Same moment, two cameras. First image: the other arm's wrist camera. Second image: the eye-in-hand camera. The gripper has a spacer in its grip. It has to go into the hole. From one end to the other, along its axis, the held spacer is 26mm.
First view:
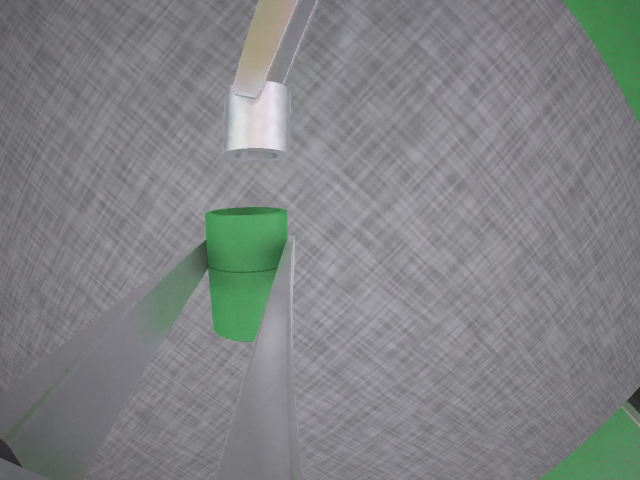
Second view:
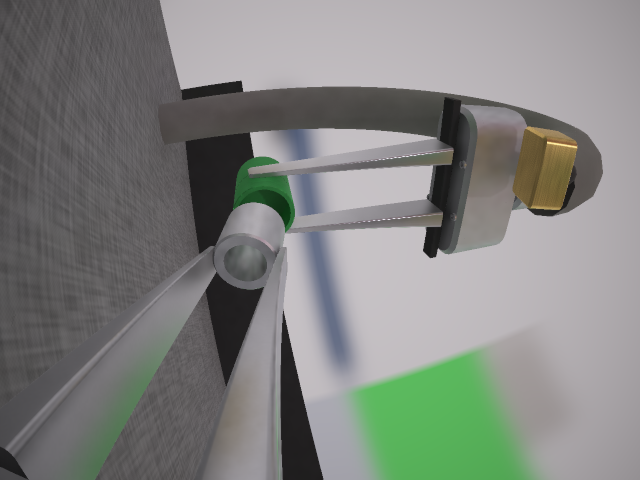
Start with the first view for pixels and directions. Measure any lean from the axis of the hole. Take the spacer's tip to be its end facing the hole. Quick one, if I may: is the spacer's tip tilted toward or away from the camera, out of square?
Toward
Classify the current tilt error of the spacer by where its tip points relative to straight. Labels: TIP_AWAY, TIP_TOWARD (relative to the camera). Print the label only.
TIP_TOWARD
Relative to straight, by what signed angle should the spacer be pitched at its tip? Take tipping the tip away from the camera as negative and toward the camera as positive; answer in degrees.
-9°
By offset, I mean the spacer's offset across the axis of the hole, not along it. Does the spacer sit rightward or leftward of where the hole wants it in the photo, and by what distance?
Rightward, 4 mm
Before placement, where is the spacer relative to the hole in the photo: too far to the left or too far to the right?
It's too far to the right.
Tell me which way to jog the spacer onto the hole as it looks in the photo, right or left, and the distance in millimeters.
Left, 4 millimeters
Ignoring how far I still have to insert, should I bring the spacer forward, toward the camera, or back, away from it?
I should bring it forward.
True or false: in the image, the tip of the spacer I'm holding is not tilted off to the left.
False
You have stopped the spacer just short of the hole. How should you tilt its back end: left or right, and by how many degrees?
Left, 2°
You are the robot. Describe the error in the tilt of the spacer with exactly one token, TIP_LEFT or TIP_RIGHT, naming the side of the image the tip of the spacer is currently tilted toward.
TIP_LEFT
